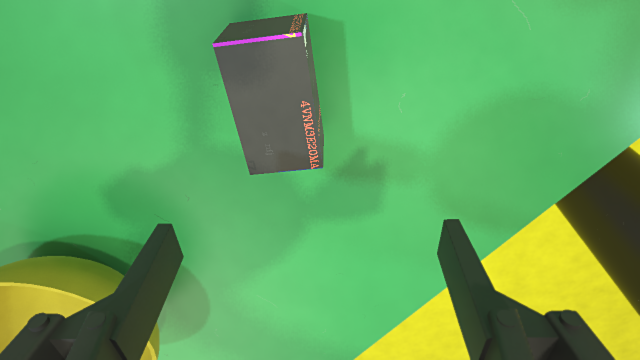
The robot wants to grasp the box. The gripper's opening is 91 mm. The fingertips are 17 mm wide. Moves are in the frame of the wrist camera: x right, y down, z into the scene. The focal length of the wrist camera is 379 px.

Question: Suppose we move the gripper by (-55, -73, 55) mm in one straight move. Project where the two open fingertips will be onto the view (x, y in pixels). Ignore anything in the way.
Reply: (109, 76) and (291, 70)

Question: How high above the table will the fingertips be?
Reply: 10 mm

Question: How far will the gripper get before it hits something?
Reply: About 85 mm

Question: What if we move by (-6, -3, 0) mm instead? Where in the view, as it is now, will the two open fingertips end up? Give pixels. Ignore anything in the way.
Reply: (159, 233) and (421, 229)

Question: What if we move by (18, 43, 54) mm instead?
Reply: (256, 309) and (442, 308)
